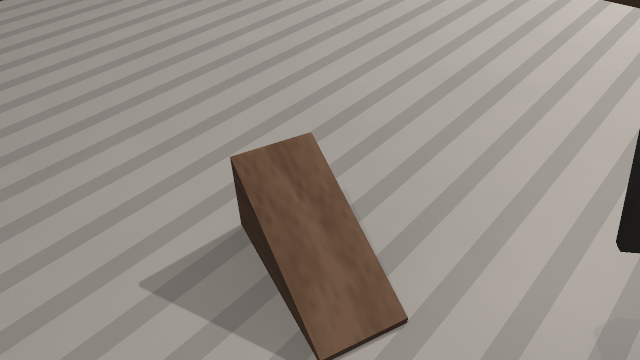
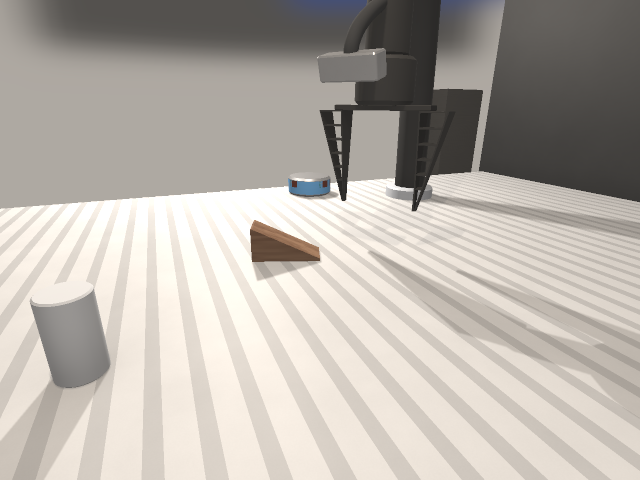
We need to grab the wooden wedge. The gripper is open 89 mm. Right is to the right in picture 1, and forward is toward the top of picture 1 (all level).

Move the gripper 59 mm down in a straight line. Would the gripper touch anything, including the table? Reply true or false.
true
